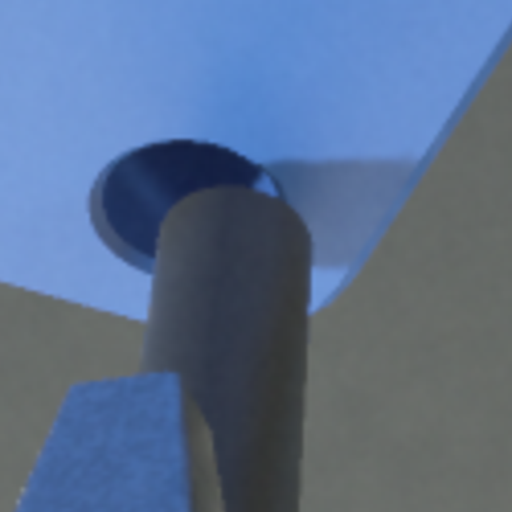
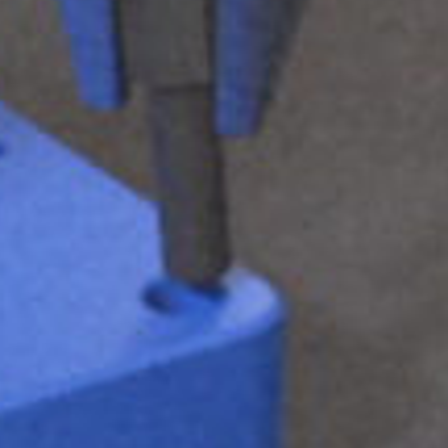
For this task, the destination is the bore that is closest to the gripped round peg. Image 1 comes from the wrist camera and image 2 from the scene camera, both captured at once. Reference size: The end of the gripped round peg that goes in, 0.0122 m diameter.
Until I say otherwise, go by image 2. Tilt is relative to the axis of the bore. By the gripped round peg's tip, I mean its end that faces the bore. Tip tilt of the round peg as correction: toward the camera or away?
As correction, the tip should be tilted 2° away from the camera.

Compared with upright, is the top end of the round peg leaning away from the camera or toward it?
away

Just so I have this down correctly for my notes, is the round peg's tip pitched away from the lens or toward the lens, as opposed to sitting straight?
Toward

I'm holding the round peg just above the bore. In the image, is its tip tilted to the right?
Yes

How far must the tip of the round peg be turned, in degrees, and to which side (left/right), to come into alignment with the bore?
5 degrees, left

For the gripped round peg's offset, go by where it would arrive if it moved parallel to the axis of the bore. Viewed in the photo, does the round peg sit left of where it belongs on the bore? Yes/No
No

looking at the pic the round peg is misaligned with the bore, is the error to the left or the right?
to the right

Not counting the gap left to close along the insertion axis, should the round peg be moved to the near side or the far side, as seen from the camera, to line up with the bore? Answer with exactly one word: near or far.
near
